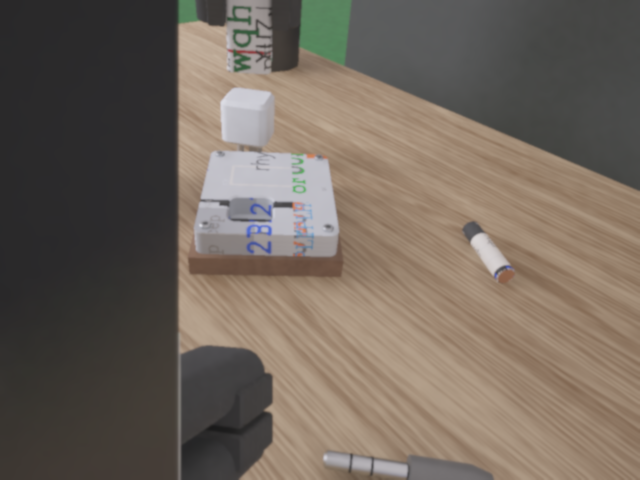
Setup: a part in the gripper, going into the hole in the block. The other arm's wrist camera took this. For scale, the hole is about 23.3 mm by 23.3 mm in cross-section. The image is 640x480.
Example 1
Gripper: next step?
It's lined up and straight, so push it straight in.
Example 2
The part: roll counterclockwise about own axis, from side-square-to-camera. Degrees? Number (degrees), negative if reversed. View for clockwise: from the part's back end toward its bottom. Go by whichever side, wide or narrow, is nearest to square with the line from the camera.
-2.9
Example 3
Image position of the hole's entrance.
(250, 208)
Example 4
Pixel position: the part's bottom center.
(250, 66)
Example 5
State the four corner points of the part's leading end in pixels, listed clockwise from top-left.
(230, 58), (271, 60), (270, 74), (227, 72)
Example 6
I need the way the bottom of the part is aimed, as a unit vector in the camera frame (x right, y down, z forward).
[-0.07, 0.79, 0.61]
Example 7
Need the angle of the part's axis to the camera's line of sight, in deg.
71.6
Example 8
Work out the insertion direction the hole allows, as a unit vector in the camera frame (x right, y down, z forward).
[-0.07, 0.79, 0.61]
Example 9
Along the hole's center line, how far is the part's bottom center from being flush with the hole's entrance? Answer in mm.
74.5 mm
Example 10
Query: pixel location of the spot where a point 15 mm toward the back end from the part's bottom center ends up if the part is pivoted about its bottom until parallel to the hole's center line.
(249, 30)
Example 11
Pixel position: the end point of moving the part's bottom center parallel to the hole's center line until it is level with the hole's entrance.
(250, 206)
